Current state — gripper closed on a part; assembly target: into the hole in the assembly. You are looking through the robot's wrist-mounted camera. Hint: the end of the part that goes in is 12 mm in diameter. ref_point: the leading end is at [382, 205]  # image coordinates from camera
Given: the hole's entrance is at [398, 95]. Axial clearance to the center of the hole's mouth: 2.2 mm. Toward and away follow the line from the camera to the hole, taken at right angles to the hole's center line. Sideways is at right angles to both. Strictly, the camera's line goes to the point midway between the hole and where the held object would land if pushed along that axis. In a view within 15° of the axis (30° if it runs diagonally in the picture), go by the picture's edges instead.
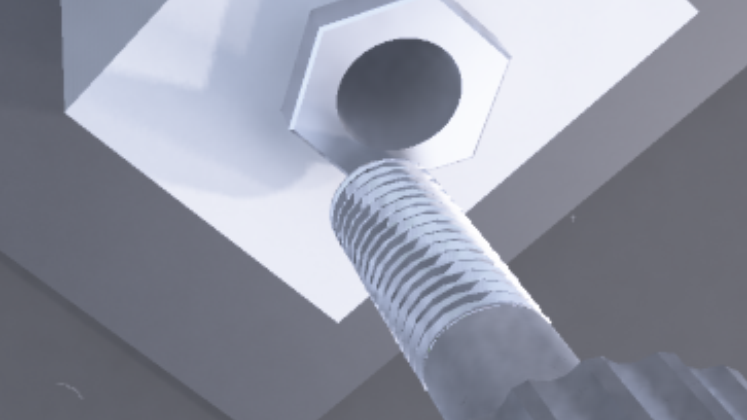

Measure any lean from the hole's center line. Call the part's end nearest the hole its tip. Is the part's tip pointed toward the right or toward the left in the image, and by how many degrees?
Toward the left, 5°

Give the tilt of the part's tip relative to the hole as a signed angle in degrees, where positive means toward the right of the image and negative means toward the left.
-5°

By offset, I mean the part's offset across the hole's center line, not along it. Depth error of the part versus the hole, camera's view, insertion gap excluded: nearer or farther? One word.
farther

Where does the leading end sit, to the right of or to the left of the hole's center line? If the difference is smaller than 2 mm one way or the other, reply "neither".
left

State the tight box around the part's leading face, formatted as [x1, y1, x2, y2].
[328, 156, 437, 253]

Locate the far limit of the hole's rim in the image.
[422, 143]

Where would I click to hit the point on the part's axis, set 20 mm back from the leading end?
[447, 299]

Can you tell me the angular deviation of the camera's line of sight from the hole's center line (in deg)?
27 deg

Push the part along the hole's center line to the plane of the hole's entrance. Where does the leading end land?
[378, 196]

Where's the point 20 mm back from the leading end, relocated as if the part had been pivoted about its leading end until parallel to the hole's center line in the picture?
[427, 303]
